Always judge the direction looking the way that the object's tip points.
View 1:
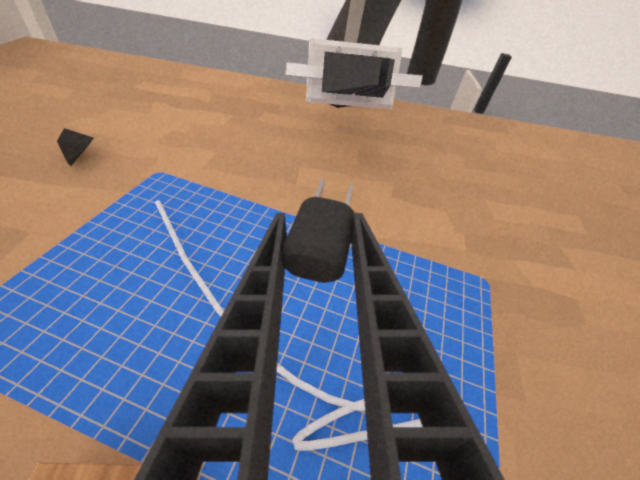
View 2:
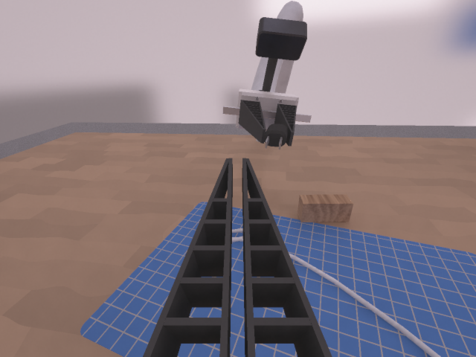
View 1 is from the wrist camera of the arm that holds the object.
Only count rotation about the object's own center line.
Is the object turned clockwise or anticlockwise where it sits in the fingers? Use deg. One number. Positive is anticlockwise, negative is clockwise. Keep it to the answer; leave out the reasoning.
-6
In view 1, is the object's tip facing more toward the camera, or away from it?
Away
